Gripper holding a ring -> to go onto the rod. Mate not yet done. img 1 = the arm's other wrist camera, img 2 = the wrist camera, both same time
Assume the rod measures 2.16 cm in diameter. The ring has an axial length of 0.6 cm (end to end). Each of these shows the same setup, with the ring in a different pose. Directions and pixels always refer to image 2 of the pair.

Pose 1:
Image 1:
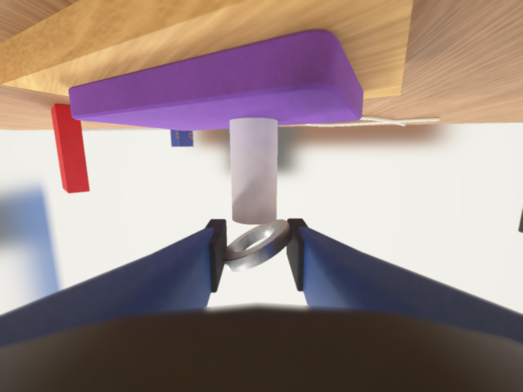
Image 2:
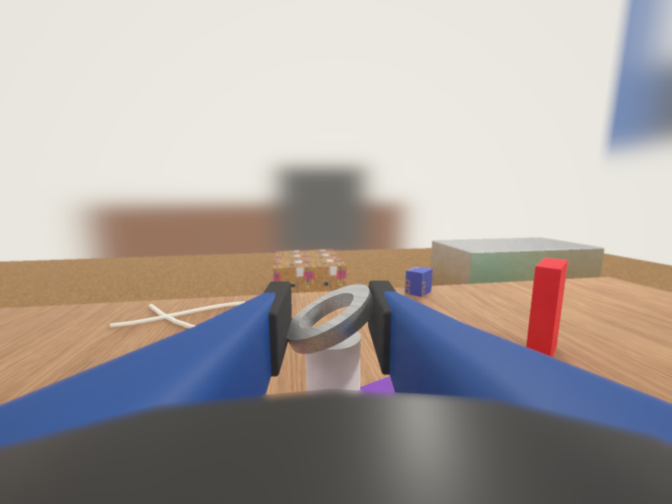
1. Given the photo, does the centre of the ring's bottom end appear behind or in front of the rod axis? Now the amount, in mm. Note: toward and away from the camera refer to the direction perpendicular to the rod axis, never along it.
In front, 5.8 mm
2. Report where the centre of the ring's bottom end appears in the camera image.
[333, 323]
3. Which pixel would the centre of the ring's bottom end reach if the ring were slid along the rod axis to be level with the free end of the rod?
[333, 342]
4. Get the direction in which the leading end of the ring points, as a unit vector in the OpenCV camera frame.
[0.46, 0.87, 0.19]

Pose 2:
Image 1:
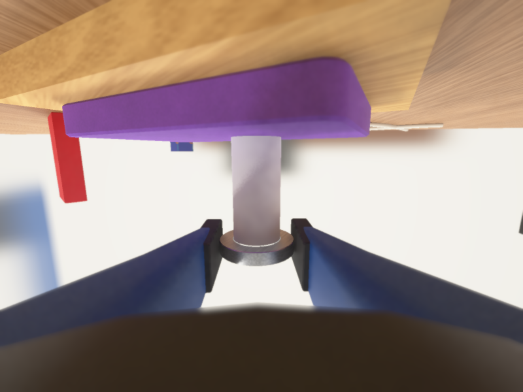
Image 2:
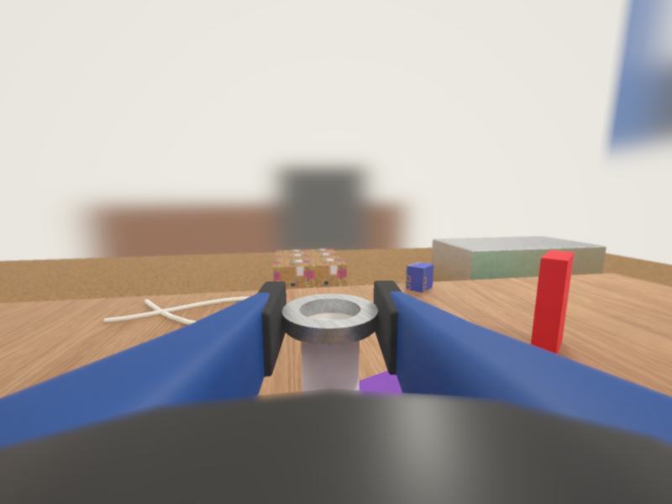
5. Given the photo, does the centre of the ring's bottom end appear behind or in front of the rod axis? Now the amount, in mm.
0.0 mm
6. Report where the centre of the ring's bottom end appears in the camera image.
[330, 323]
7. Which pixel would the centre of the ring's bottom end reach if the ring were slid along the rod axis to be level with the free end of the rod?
[330, 324]
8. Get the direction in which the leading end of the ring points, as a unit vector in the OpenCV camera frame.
[0.00, 0.98, 0.18]

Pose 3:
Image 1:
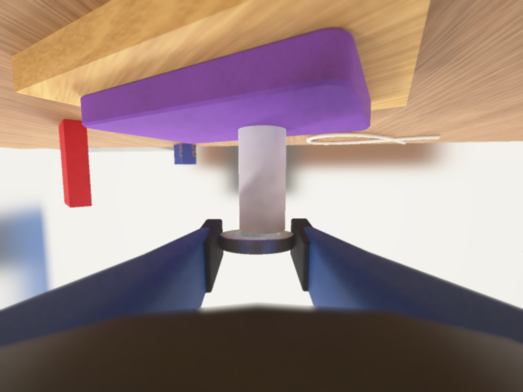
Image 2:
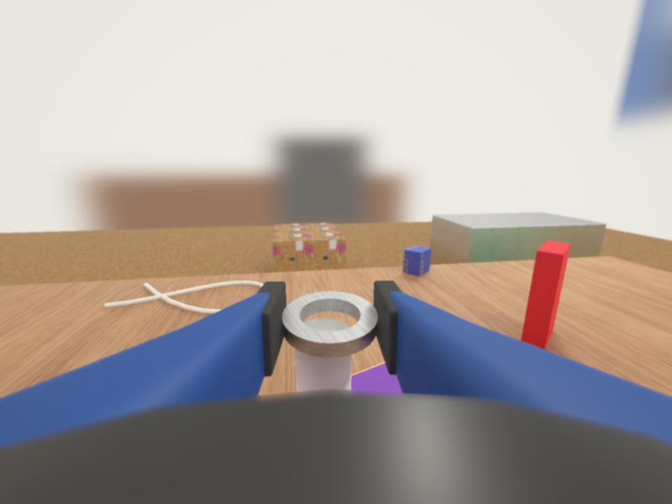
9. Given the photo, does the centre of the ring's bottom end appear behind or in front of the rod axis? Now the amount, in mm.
In front, 0.8 mm
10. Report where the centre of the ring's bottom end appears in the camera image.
[330, 327]
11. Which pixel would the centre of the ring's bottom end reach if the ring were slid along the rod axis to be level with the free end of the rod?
[330, 332]
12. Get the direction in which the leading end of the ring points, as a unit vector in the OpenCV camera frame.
[-0.01, 0.94, 0.35]
